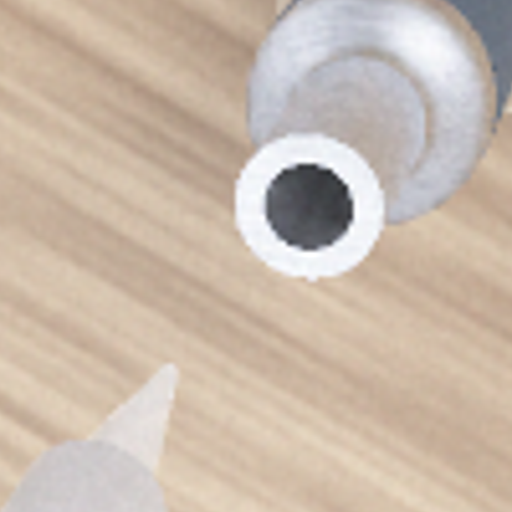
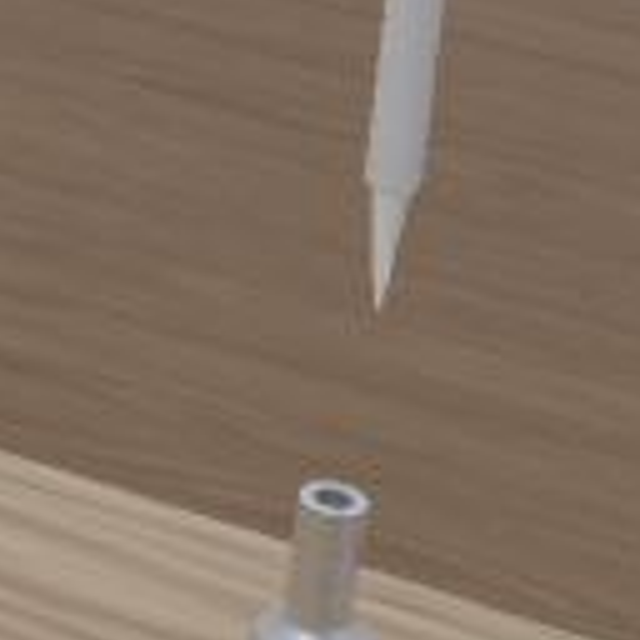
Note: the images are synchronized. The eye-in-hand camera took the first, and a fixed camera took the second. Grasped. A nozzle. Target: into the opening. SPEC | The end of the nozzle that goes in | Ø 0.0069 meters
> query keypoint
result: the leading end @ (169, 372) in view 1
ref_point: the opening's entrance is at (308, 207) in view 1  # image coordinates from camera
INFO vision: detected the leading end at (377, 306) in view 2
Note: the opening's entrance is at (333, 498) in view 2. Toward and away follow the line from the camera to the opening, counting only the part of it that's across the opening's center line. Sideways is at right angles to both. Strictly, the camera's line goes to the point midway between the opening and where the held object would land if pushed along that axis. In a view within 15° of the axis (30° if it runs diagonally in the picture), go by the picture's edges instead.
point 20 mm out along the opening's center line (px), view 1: (262, 284)
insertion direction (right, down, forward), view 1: [0.28, -0.43, 0.86]
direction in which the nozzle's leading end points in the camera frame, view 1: [0.26, -0.43, 0.86]
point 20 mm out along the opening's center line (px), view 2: (347, 402)
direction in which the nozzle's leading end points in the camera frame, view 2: [-0.07, 0.96, 0.28]
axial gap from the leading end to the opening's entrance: 39.9 mm
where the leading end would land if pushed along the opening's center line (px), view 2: (349, 499)
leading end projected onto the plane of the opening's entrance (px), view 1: (274, 205)

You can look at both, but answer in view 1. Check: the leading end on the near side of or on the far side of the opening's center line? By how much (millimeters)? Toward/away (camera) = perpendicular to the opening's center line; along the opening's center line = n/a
1.5 mm to the far side

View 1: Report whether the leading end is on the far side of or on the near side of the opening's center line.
far side

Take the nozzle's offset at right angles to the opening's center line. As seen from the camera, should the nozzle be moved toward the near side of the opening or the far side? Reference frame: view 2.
near

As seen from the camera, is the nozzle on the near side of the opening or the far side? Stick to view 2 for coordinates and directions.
far
